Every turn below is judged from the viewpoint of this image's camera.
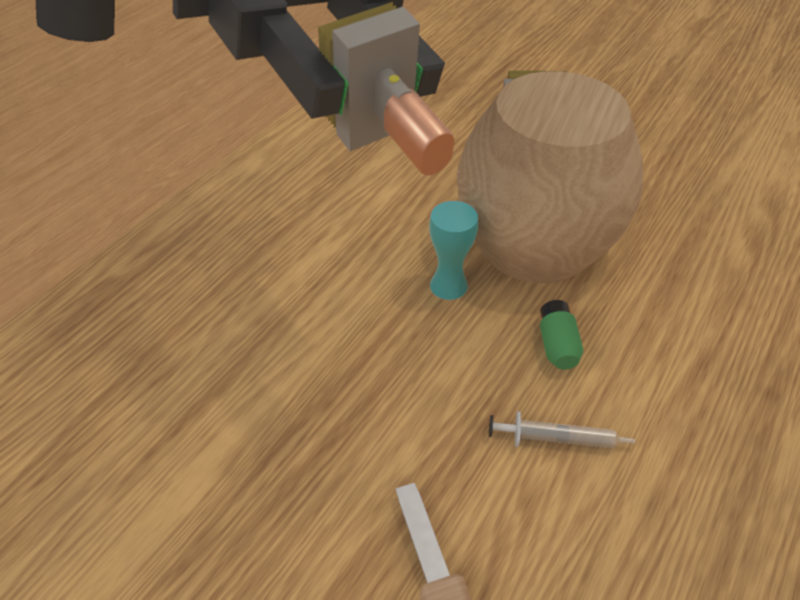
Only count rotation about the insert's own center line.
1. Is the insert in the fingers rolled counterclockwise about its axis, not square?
Yes
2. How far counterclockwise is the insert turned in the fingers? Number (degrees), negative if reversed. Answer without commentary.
11
